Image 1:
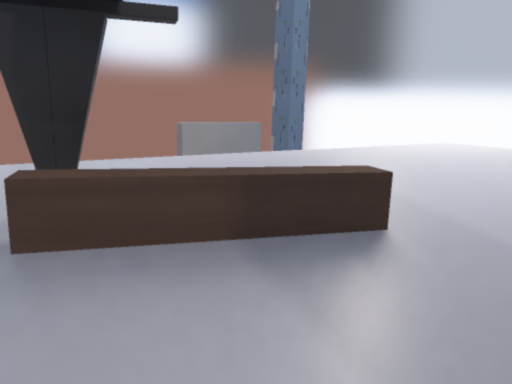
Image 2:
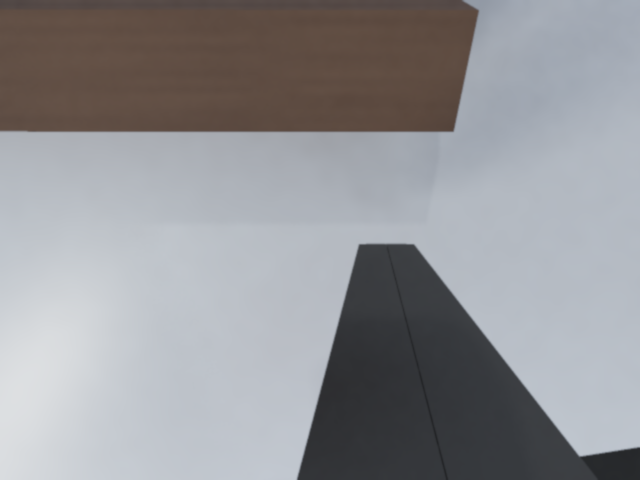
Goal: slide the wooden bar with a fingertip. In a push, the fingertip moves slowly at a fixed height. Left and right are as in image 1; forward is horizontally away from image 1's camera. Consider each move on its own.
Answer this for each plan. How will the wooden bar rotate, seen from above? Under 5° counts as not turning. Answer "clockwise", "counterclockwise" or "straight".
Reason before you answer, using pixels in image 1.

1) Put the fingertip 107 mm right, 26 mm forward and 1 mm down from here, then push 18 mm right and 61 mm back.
Center of mass: (219, 202)
Path: (293, 181) to (358, 212)
Looking along the push, its line passes 47 mm left of the center of mass.
Pushing on the left turns it clockwise.
Answer: clockwise

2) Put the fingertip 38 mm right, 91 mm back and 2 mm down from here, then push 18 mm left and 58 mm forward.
Center of mass: (219, 202)
Path: (43, 266) to (73, 206)
Looking along the push, its line passes 53 mm left of the center of mass.
Pushing on the left turns it clockwise.
Answer: clockwise

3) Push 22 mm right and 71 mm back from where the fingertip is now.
Center of mass: (219, 202)
Path: (58, 183) to (18, 231)
Looking along the push, its line passes 63 mm right of the center of mass.
Pushing on the right turns it counterclockwise.
Answer: counterclockwise

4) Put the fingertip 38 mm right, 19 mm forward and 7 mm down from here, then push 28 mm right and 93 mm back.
Center of mass: (219, 202)
Path: (153, 192) to (175, 261)
Looking along the push, its line passes 21 mm right of the center of mass.
Pushing on the right turns it counterclockwise.
Answer: counterclockwise

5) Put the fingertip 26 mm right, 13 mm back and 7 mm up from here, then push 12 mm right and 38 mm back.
Center of mass: (219, 202)
Path: (106, 173) to (101, 193)
Looking along the push, its line passes 42 mm right of the center of mass.
Pushing on the right turns it counterclockwise.
Answer: counterclockwise
